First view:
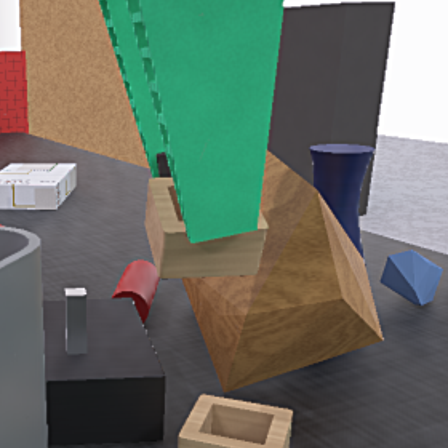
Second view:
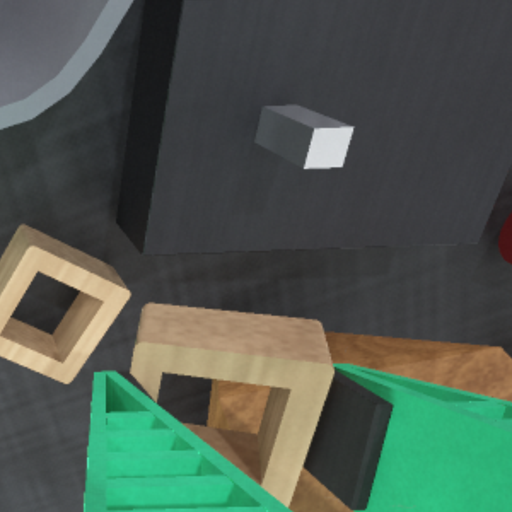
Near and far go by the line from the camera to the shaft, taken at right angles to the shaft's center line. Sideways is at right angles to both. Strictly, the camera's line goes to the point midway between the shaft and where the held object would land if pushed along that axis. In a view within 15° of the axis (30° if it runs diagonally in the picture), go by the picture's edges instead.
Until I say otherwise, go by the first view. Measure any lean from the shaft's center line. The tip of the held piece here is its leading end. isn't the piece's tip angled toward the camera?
no

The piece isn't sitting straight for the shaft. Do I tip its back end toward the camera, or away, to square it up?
Away

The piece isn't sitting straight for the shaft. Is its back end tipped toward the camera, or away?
Toward

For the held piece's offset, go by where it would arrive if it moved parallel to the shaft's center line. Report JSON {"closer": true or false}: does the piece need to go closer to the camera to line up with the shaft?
{"closer": false}

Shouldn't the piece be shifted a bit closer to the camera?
No

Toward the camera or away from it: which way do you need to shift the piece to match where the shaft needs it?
Away

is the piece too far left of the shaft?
no

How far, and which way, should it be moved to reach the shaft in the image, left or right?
38 mm left

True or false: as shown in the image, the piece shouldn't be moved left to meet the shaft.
False

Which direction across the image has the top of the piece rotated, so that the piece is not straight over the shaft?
Right

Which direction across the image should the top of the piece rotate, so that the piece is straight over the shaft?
Left

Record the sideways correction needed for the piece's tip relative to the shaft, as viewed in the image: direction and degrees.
Right, 2.8°
